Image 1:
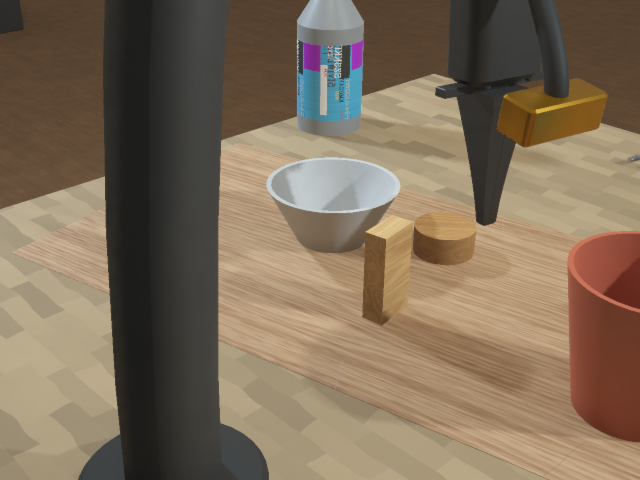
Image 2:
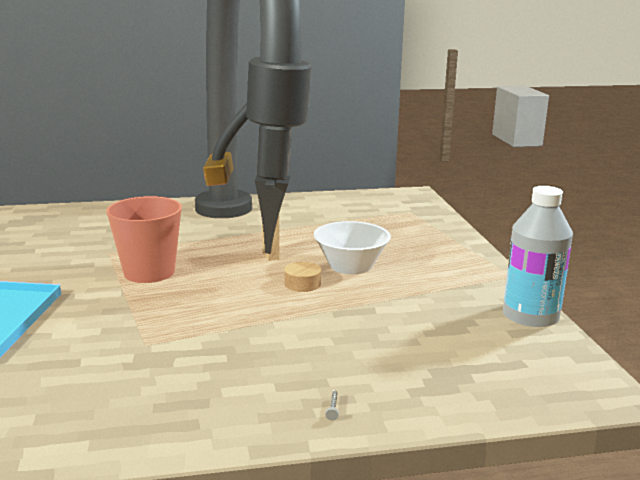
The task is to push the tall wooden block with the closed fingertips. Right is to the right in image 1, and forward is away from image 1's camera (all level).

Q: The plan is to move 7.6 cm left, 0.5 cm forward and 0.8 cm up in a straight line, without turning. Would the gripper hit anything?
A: No.
